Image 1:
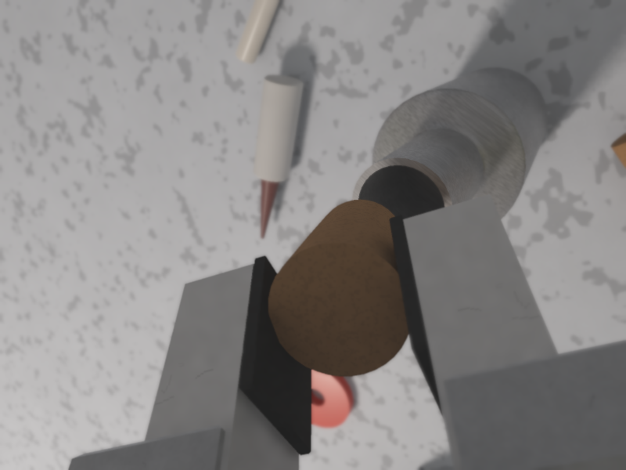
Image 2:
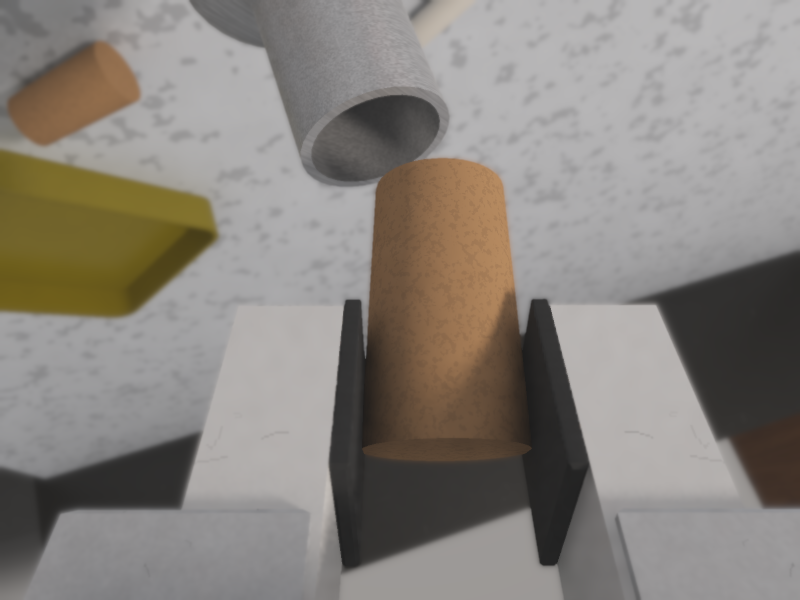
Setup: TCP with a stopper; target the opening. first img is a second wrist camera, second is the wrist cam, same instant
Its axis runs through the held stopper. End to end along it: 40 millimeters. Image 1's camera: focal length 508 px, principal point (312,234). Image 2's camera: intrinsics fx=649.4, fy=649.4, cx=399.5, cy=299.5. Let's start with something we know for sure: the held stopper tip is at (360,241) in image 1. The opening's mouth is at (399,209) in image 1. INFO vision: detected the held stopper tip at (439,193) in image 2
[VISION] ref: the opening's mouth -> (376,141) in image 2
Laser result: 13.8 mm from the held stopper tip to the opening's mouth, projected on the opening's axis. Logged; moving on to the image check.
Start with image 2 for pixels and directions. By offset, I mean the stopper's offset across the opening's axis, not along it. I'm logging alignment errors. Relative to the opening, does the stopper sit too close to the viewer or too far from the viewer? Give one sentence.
It sits too close to the viewer.
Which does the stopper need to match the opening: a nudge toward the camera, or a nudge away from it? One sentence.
It needs a nudge away from the camera.
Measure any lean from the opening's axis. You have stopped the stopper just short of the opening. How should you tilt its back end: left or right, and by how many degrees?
Right, 18°
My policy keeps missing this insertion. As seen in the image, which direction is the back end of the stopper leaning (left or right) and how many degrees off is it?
Left, 18 degrees
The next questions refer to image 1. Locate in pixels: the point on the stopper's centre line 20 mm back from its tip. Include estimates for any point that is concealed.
(351,270)
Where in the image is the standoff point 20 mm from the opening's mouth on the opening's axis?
(370,237)
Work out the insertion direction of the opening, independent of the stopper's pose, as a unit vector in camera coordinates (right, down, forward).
[0.45, -0.34, 0.82]
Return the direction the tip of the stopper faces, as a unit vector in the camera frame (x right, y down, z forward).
[0.17, -0.27, 0.95]
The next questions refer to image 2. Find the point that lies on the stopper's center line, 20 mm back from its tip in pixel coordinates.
(442,312)
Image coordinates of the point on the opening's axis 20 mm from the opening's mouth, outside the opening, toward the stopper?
(414,244)
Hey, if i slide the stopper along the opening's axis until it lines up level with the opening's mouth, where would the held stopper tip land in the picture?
(411,123)
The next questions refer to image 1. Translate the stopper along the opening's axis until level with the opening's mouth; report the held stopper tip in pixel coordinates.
(380,222)
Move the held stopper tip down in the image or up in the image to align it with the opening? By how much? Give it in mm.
4.4 mm up
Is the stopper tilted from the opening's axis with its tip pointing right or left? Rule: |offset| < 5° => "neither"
Left
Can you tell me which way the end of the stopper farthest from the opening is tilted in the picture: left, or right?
Right
